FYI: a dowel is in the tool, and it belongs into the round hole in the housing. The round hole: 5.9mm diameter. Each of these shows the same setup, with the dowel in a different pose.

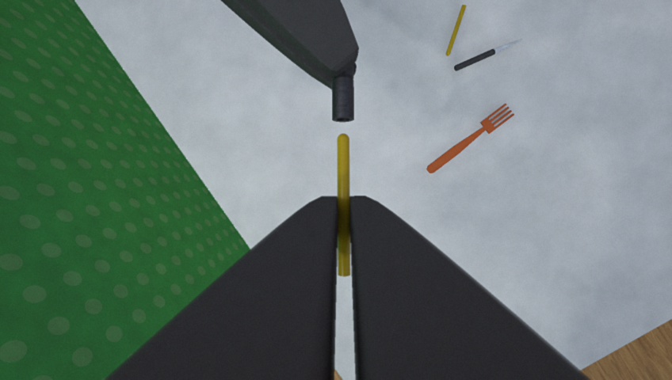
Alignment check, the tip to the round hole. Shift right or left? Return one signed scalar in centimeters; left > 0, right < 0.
0.00

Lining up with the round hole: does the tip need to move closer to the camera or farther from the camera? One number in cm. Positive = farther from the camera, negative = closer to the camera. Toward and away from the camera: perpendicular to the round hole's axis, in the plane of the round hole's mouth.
0.00

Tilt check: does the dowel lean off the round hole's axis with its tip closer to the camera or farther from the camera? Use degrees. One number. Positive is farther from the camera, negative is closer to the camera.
0

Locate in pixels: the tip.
(343, 133)

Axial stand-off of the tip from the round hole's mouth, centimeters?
0.60 cm

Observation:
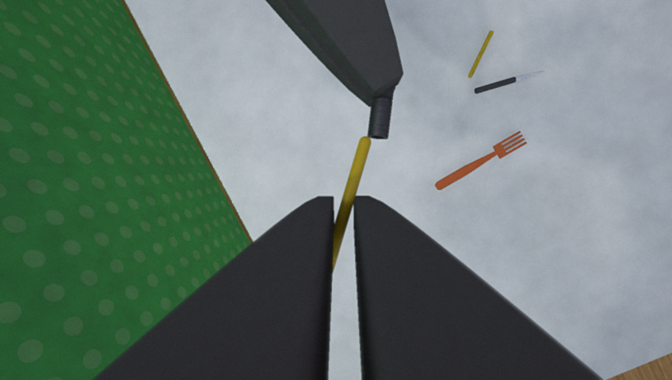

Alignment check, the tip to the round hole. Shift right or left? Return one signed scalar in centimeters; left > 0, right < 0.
-0.48

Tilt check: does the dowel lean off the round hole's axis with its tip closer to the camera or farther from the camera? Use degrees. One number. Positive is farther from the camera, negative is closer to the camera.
1

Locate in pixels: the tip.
(366, 136)

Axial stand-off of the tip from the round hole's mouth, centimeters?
0.16 cm

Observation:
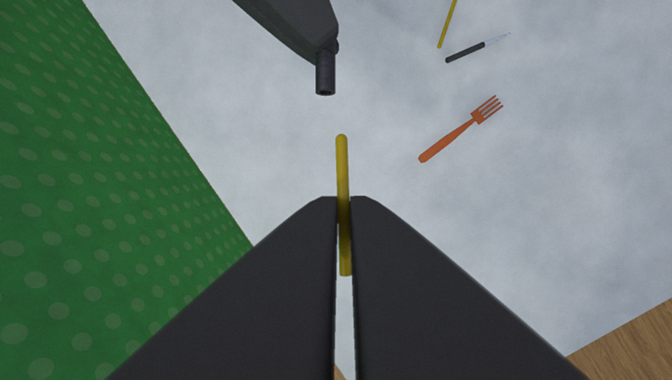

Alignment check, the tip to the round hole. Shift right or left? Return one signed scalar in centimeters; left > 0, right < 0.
0.71

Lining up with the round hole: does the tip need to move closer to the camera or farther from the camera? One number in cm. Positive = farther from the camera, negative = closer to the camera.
0.89

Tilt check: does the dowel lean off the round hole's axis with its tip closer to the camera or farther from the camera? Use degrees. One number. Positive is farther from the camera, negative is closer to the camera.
2

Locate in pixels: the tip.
(341, 133)

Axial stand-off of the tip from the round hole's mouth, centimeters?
2.10 cm

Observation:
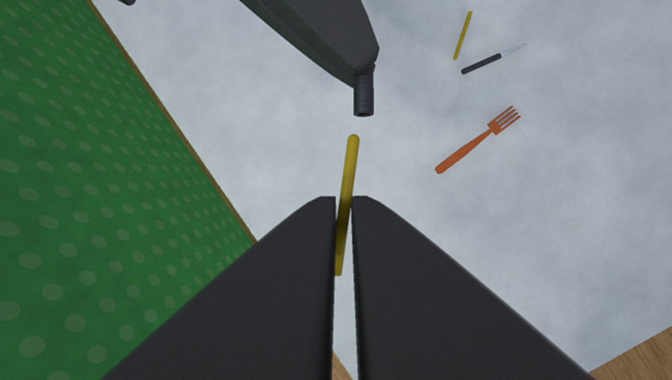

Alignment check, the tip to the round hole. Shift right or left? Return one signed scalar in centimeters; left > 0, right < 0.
-0.42

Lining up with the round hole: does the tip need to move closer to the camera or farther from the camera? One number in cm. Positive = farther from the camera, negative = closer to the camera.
1.05

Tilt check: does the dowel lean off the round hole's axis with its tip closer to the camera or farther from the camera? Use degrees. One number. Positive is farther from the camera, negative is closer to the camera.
-1

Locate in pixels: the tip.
(354, 134)

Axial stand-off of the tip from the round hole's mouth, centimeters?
1.15 cm

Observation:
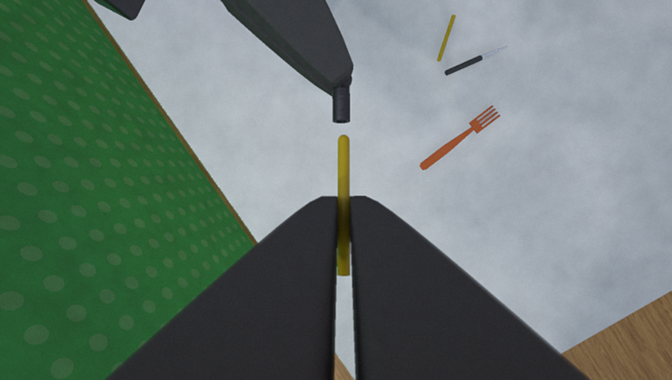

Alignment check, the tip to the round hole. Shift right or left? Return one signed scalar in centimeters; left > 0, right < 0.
0.11

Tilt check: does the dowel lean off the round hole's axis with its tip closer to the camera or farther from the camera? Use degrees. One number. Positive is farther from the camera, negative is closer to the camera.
9

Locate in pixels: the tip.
(343, 134)

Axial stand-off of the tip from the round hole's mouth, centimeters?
1.20 cm

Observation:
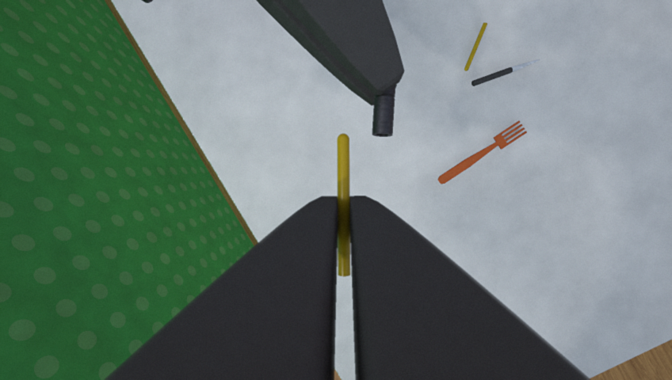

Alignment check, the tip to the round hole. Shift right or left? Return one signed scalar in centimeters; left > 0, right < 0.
-1.74

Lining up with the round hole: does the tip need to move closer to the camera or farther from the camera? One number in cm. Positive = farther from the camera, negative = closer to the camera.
1.06

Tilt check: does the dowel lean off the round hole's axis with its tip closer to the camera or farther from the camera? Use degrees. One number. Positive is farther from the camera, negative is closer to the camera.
0

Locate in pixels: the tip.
(343, 133)

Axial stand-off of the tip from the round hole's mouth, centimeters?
0.22 cm
